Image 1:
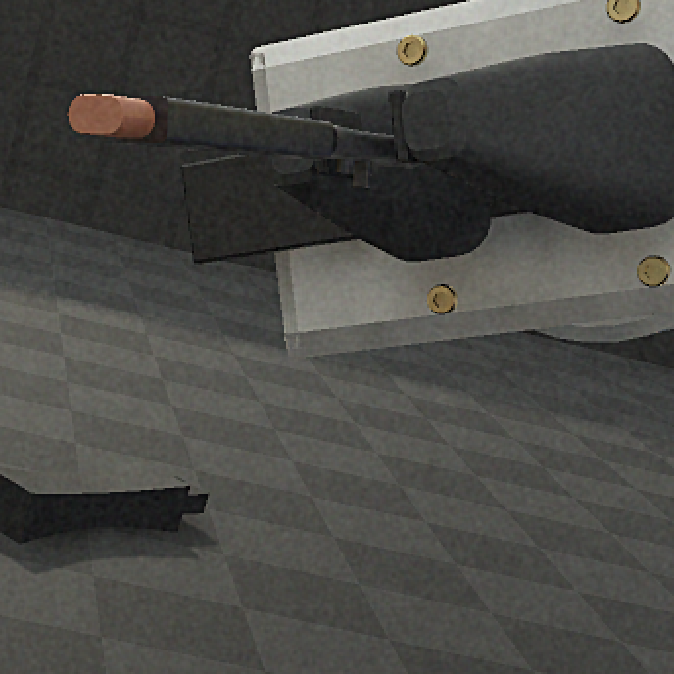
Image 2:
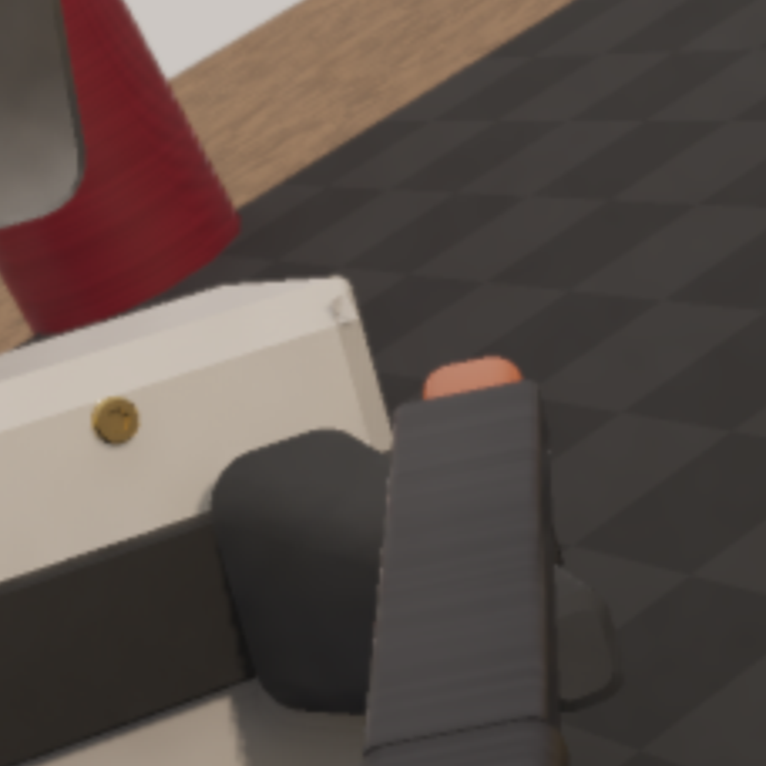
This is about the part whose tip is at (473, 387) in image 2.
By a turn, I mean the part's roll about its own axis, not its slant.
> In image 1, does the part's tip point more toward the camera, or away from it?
toward
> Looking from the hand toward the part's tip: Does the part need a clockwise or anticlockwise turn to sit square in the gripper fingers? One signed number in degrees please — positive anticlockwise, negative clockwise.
-12
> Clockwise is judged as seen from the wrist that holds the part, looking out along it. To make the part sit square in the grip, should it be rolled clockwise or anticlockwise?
clockwise
